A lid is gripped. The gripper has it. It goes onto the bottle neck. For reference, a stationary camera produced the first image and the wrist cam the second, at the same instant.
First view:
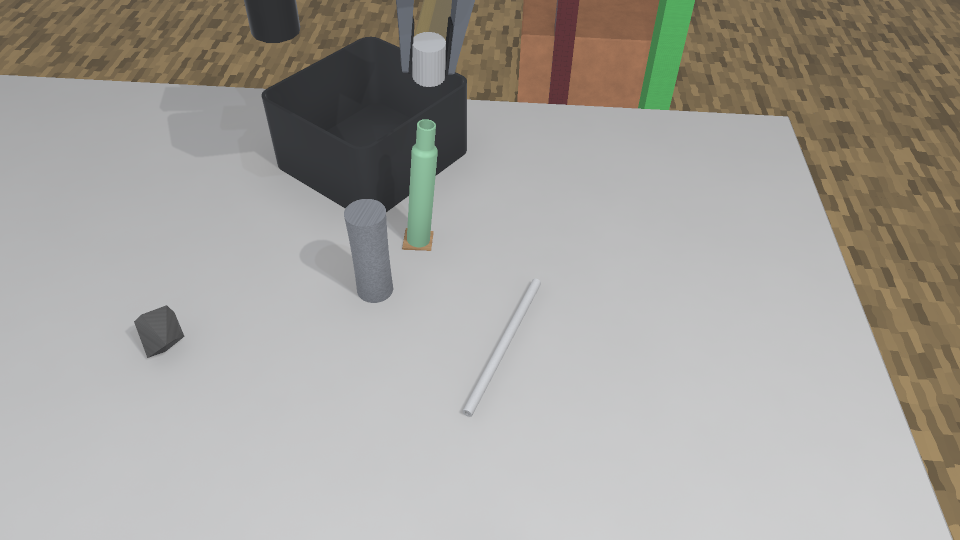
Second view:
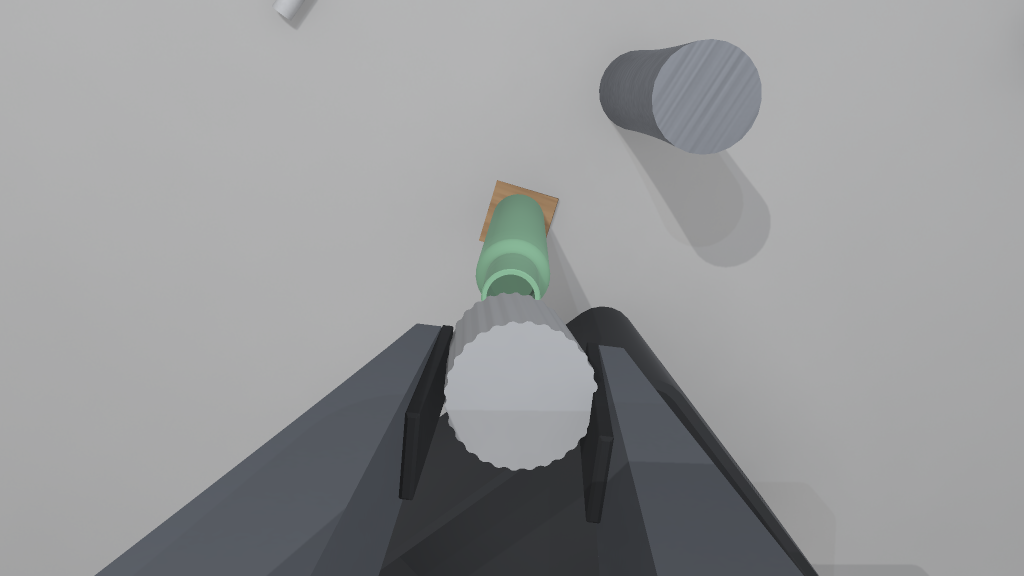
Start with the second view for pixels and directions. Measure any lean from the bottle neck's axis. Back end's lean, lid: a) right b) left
a
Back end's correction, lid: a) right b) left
b
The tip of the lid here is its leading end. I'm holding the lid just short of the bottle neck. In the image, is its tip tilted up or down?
Down
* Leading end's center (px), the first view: [428, 76]
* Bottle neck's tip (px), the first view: [426, 124]
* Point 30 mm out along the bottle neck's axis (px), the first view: [429, 81]
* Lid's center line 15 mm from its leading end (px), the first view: [428, 54]
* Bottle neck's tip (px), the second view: [510, 298]
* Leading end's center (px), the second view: [510, 353]
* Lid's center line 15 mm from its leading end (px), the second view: [516, 379]
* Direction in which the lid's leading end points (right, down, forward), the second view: [-0.06, -0.15, 0.99]
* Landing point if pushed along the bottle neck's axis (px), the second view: [514, 297]
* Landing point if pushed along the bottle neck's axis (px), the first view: [425, 124]
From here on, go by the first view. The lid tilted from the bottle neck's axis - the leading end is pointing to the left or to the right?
Right
